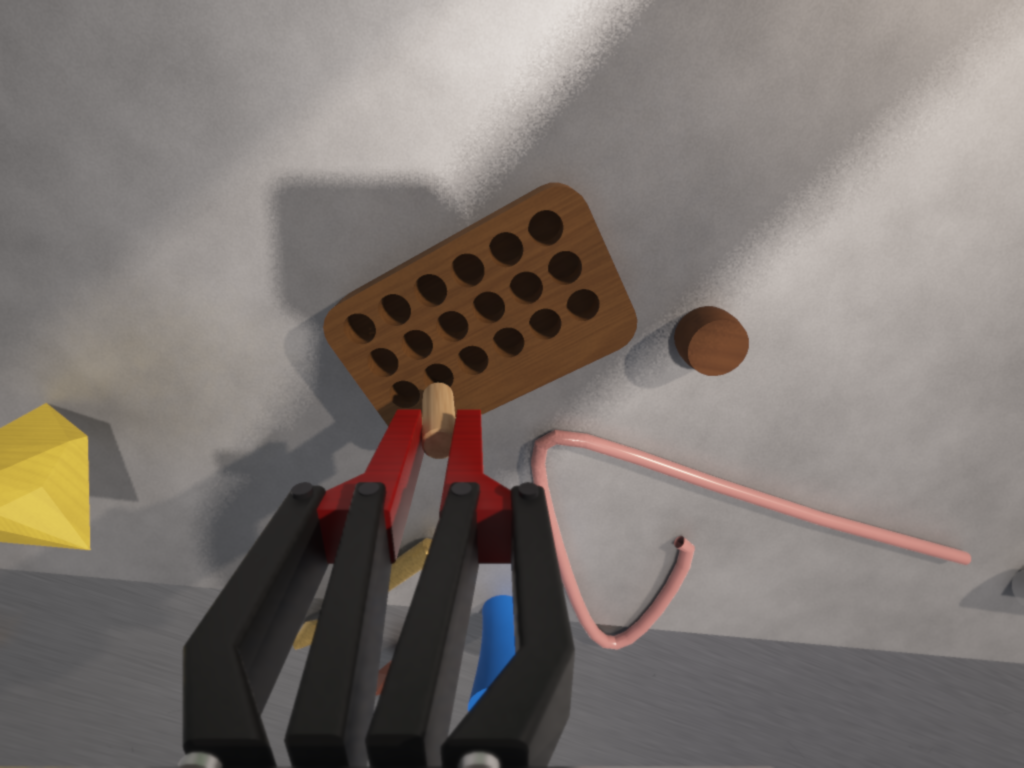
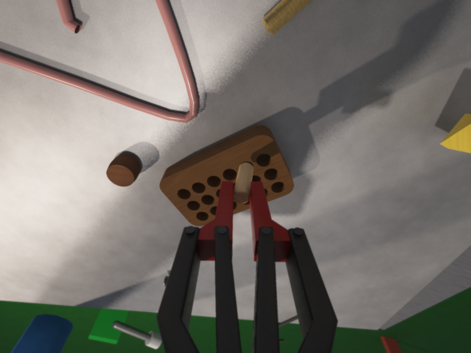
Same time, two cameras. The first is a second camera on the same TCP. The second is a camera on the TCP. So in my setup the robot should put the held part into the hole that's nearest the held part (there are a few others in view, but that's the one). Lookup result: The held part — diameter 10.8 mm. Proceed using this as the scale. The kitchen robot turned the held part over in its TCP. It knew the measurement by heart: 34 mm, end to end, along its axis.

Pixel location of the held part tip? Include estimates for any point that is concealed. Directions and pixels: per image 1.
(438, 395)
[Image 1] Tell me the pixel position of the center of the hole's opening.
(438, 377)
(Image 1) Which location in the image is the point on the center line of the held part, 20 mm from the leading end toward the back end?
(438, 422)
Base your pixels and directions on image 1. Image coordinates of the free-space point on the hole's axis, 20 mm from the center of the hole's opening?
(431, 402)
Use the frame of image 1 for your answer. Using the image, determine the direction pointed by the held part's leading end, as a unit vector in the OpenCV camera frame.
[-0.13, -0.41, 0.90]
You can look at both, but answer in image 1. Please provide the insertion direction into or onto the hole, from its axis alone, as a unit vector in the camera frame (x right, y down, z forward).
[0.00, -0.42, 0.91]
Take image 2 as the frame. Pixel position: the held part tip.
(246, 168)
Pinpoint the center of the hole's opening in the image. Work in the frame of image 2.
(246, 167)
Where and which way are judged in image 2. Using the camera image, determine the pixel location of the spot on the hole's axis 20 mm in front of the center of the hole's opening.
(247, 183)
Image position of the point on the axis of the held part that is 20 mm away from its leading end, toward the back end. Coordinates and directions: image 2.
(243, 184)
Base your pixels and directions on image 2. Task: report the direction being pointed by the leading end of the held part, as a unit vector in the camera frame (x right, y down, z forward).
[0.15, -0.57, 0.81]
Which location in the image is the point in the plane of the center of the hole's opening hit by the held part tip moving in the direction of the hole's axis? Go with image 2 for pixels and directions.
(246, 163)
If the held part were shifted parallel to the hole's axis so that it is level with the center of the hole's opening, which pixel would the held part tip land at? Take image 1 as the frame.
(440, 387)
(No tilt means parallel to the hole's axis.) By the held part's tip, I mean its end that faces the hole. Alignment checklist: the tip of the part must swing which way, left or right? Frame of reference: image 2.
left
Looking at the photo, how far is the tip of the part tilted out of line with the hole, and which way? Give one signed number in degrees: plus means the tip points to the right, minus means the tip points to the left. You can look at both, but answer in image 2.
8°
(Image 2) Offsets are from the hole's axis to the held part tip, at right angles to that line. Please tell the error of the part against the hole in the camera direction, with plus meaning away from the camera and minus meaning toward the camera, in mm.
-4.0 mm
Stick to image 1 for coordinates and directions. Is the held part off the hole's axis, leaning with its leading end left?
Yes
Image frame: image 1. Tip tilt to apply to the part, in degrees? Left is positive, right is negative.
-7°
